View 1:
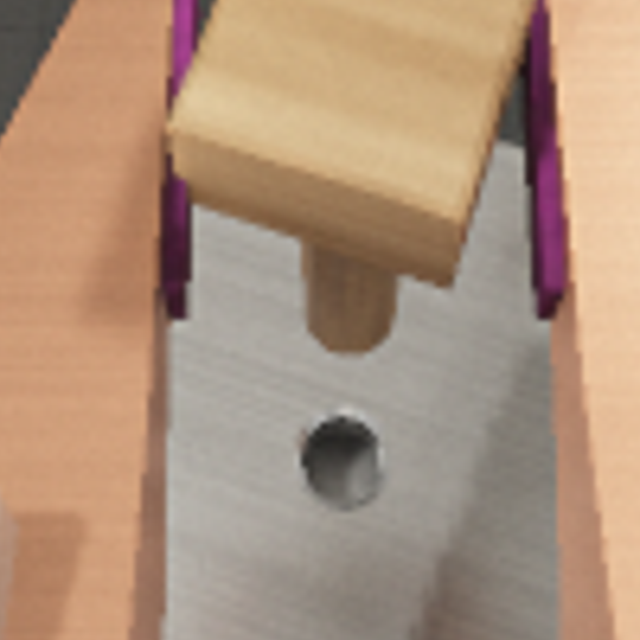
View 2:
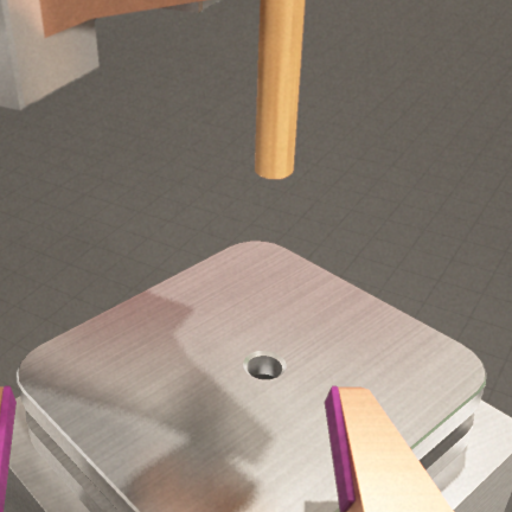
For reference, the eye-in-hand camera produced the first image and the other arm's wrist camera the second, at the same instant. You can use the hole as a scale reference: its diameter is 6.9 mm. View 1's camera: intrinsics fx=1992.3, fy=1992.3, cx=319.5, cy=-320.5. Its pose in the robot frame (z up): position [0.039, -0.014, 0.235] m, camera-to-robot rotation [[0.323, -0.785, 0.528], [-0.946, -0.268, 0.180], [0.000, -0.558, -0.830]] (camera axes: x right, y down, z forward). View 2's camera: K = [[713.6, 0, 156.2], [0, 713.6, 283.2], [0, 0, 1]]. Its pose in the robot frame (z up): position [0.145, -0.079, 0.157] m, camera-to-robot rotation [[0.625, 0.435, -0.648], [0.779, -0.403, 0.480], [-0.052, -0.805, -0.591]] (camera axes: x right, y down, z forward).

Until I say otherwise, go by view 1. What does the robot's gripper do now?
It's lined up and straight, so guide it straight in.
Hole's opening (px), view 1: (343, 457)
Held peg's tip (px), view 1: (349, 310)
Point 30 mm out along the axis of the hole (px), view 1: (347, 357)
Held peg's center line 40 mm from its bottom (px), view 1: (360, 66)
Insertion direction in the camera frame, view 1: [0.00, 0.56, 0.83]
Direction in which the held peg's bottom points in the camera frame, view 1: [0.00, 0.56, 0.83]
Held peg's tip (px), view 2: (273, 171)
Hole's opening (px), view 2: (264, 364)
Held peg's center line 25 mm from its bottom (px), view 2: (281, 8)
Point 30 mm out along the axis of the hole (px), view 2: (271, 233)
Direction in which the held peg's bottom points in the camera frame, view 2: [0.05, 0.80, 0.59]
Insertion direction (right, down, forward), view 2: [0.05, 0.80, 0.59]
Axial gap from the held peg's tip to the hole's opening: 41.7 mm
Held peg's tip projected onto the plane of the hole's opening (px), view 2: (264, 364)
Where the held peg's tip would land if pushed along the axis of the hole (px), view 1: (343, 459)
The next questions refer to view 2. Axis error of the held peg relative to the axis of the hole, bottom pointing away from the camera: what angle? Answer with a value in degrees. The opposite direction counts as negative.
0
